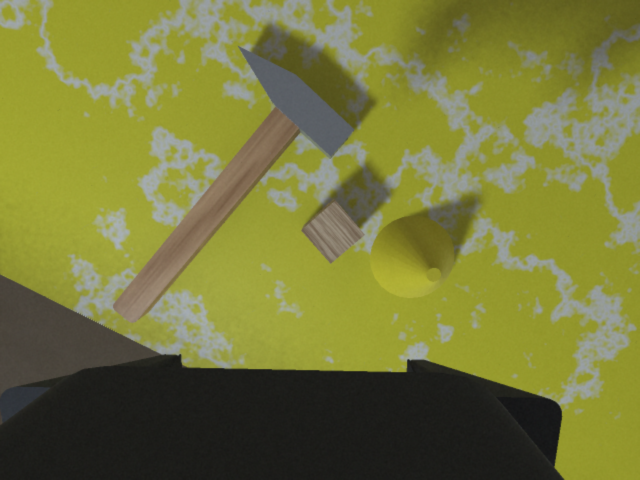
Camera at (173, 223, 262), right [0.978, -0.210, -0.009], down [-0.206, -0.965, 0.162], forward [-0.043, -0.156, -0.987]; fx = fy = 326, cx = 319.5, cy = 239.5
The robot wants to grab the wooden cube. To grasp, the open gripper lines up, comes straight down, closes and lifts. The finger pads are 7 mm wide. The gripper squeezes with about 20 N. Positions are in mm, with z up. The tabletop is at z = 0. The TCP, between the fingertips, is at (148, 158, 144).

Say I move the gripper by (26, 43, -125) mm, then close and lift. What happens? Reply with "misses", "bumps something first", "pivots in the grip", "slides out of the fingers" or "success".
slides out of the fingers
